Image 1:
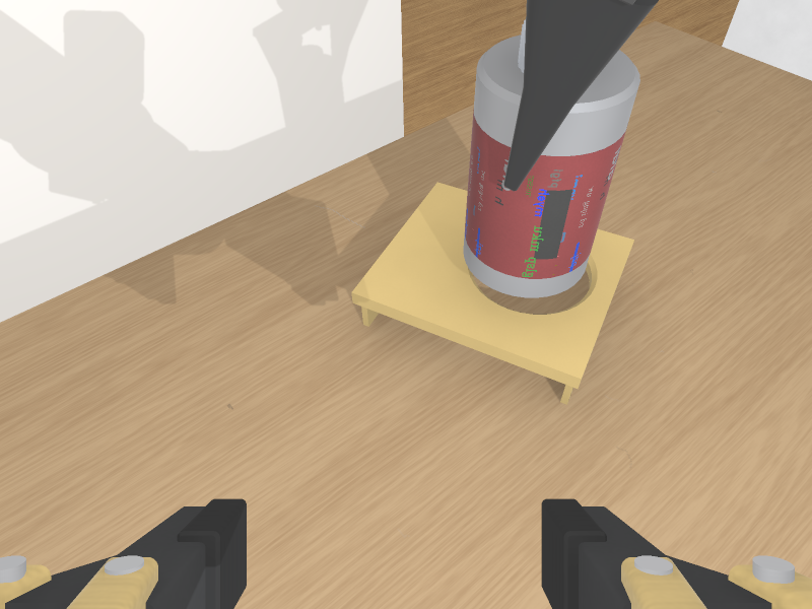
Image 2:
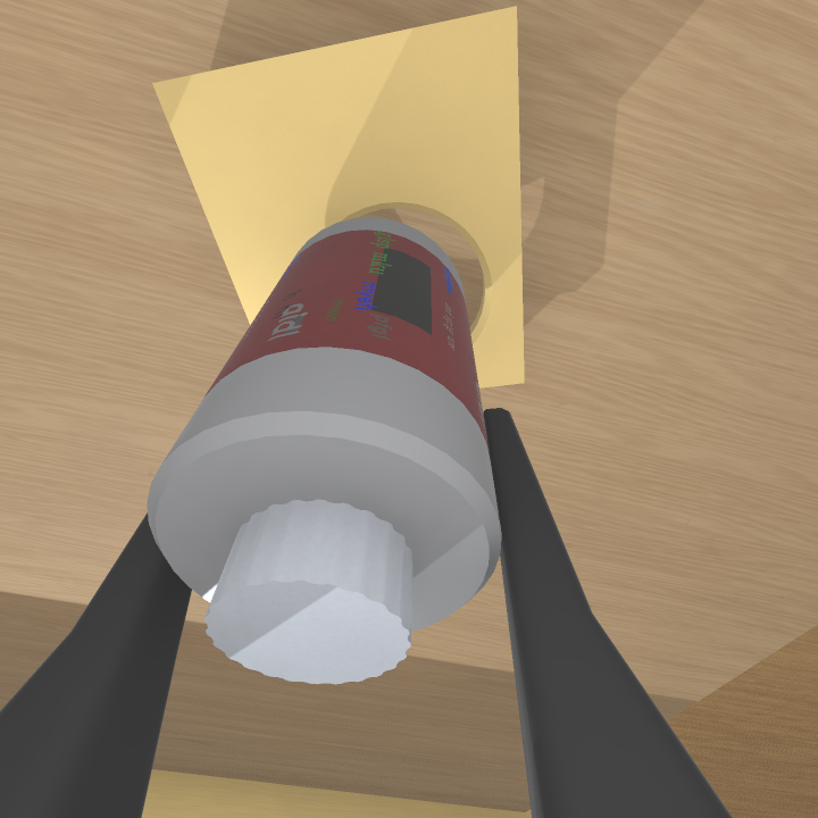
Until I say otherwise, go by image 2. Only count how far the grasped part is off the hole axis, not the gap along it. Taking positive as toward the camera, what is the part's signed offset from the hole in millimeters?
+0.7 mm

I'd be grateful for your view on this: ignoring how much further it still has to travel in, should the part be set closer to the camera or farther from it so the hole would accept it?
farther

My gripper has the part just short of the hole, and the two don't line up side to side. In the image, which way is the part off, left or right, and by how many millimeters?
Left, 6.9 mm

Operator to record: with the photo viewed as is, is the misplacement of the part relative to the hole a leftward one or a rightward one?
Leftward

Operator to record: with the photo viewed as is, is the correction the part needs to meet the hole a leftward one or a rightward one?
Rightward
